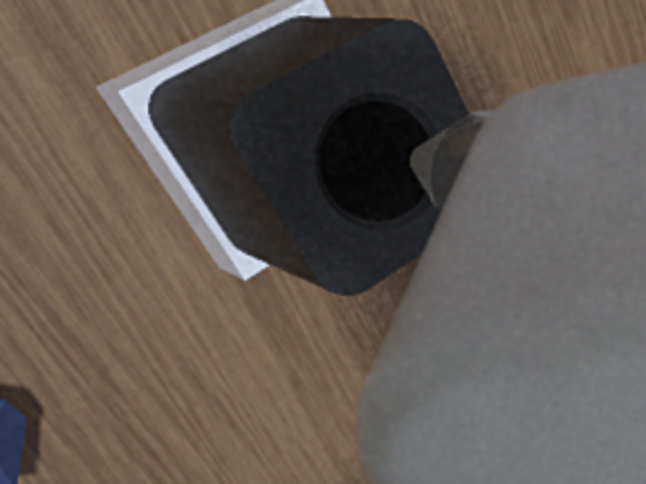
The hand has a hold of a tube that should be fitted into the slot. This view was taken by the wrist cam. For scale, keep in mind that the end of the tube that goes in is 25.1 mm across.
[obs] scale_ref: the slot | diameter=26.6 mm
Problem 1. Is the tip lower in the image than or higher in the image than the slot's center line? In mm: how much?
2.3 mm higher
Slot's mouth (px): (382, 162)
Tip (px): (423, 160)
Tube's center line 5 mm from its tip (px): (437, 164)
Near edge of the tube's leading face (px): (410, 157)
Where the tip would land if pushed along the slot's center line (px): (383, 152)
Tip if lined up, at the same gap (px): (422, 171)
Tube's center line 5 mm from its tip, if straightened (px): (435, 163)
